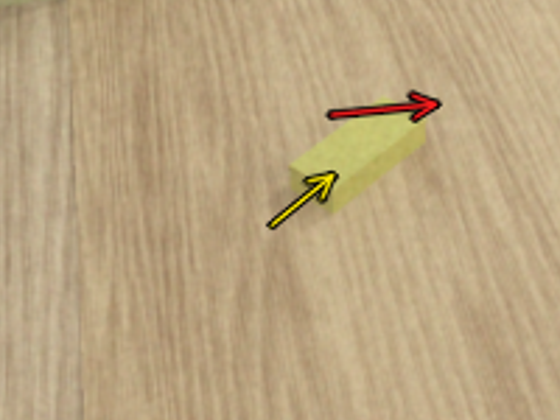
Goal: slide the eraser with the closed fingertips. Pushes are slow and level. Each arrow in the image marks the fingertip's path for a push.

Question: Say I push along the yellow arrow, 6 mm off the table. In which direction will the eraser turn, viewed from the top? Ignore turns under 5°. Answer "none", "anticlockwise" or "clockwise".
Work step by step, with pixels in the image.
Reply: The push goes from (271, 225) to (332, 175).
In the image, it goes mostly right.
The center of mass is at (359, 153).
The push's line passes through the center of mass.
Pushing right, through the center of mass, slides it with almost no turn.
Answer: none
